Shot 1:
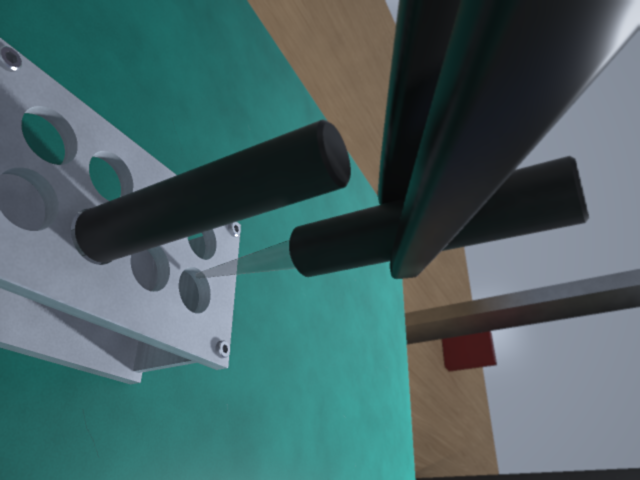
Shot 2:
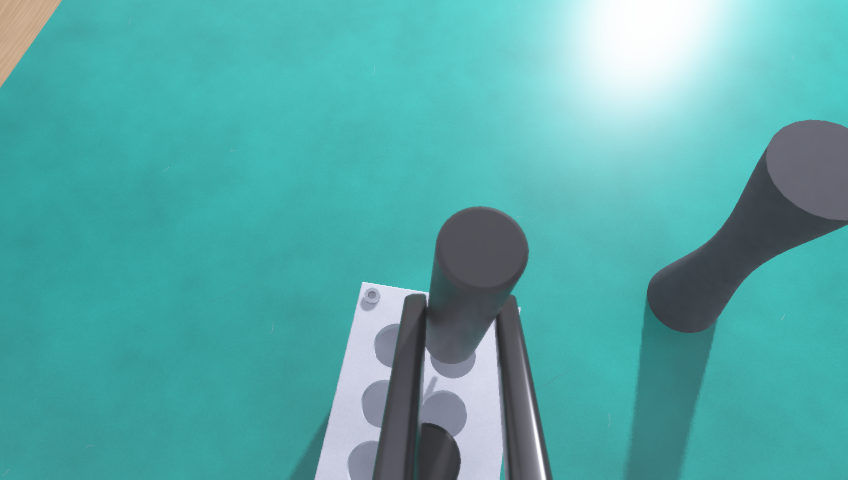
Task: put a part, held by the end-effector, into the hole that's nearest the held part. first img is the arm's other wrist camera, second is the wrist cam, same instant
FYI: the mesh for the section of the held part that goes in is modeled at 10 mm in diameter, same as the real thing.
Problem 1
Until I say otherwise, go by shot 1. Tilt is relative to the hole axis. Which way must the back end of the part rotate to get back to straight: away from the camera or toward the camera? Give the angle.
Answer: Away from the camera, 5°
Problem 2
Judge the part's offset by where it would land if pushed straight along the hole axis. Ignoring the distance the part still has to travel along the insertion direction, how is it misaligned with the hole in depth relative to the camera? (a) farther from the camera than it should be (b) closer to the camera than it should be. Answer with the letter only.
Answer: b
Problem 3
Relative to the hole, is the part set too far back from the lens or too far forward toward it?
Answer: Too far forward toward the lens, 1.2 mm.
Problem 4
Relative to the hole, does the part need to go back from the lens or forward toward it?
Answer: Back from the lens, 1.2 mm.
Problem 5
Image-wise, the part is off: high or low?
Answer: High
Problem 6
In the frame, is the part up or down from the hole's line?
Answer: It's up from the line in the frame.
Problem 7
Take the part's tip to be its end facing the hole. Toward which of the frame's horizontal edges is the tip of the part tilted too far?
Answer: Toward the top edge
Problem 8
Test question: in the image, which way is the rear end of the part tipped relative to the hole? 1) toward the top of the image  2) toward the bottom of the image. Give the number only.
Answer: 2
